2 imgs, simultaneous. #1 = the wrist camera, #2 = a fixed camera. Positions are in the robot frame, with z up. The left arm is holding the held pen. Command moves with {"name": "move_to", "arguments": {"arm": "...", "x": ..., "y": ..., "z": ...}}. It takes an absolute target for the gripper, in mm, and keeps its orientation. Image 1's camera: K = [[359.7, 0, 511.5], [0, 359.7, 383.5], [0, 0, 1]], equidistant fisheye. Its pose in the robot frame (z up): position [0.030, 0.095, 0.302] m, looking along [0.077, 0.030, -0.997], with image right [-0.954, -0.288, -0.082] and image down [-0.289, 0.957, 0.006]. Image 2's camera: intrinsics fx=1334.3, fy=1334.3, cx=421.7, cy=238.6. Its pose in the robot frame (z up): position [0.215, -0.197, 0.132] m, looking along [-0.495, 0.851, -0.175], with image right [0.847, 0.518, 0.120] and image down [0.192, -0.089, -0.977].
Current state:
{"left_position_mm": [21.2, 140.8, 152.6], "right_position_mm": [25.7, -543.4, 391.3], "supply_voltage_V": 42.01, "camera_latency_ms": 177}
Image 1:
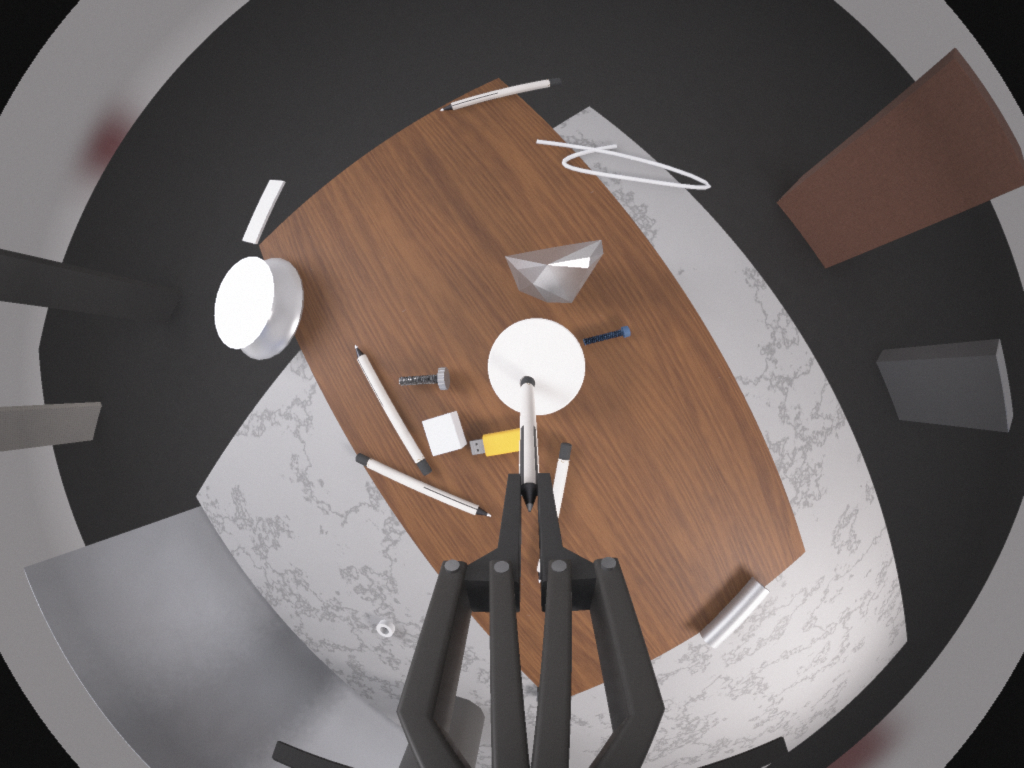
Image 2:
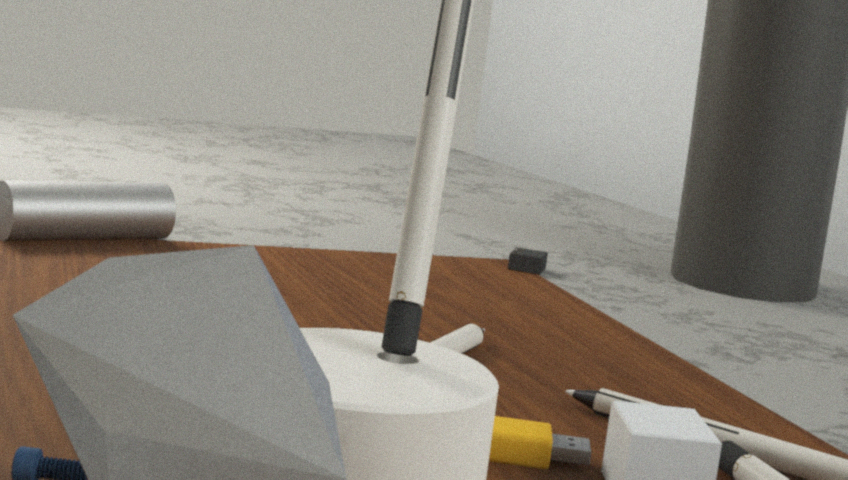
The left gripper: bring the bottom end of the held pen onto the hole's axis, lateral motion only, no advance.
{"name": "move_to", "arguments": {"arm": "left", "x": 20.8, "y": 142.1, "z": 152.6}}
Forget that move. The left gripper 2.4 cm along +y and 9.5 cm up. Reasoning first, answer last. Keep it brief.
Now at [21.2, 140.8, 152.6]
Move by [0.0, 24.0, 95.0]
x: 21.2 + 0.0 = 21.2
y: 140.8 + 24.0 = 164.8
z: 152.6 + 95.0 = 247.6
So: {"name": "move_to", "arguments": {"arm": "left", "x": 21.2, "y": 164.8, "z": 247.6}}
